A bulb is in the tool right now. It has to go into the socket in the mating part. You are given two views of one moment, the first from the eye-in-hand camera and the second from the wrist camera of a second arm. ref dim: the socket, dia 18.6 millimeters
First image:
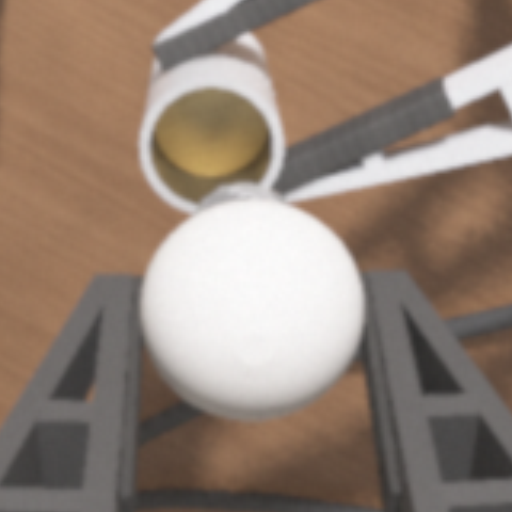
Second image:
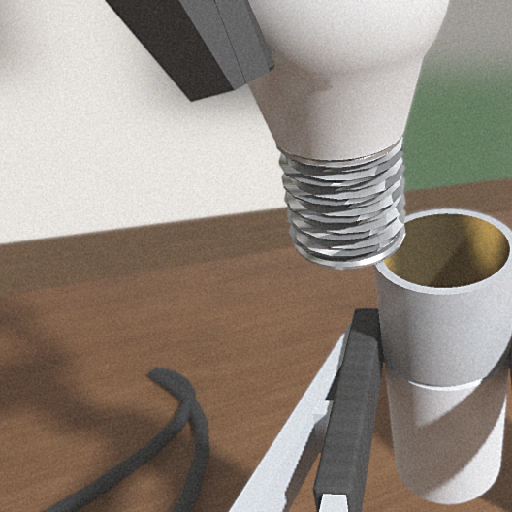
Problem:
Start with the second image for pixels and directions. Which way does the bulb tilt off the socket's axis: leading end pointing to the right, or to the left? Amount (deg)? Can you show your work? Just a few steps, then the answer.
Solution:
Leading end at x=348, y=237
30 mm back along its center line: x=328, y=17
If it were straight, that would be at x=317, y=15
The difference has a component of 10.8 px to the right
At about 8.8 px/mm, that's 10.8 / 8.8 = 1.2 mm
Its tail end leans asin(1.2 / 30) = 2° that way, so its leading end points to the left
So: Left, 2°
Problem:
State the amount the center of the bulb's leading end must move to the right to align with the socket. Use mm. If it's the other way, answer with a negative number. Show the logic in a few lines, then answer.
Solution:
Leading end at x=348, y=237, socket at x=445, y=248
Gap along the axis ≈ 1.0 mm
Pushed straight in, it lands at x=349, y=243
Its miss has a component of 94.9 px to the left
Scale that way ≈ 6.81 px/mm
Offset = 94.9 / 6.81 = 13.9 mm
So: 13.9
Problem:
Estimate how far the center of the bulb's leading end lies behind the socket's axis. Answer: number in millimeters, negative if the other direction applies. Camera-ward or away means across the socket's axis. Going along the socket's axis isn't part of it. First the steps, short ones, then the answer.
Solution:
The second image: leading end at x=348, y=237, socket at x=445, y=248
The first image: leading end at x=244, y=235, socket at x=211, y=147
Let g be the gap along the axis, d the offset away from the second image's camera, and s the offset to the right in the second image
s ≈ -13.9 mm
In the second image it looks 1.9 mm out along the axis: 0.82 g + 0.57 d + 0.05 s = 1.9
In the first image it looks 4.7 mm across the axis (right is positive): -0.85 d - 0.53 s = 4.7
Solving: g = 1.0 mm, d = 3.1 mm
So: 3.1
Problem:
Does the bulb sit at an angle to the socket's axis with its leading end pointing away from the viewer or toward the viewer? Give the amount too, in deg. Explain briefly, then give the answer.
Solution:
Leading end at x=348, y=237
30 mm back along its center line: x=328, y=17
If it were straight, that would be at x=317, y=15
The difference has a component of 2.0 px toward the viewer
At about 2.71 px/mm, that's 2.0 / 2.71 = 0.7 mm
Its tail end leans asin(0.7 / 30) = 1° that way, so its leading end points away from the viewer
So: Away, 1°
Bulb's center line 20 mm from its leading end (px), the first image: x=248, y=275
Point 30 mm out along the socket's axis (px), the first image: x=212, y=208
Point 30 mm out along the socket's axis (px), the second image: x=442, y=24
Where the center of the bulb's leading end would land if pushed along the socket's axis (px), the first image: x=244, y=233
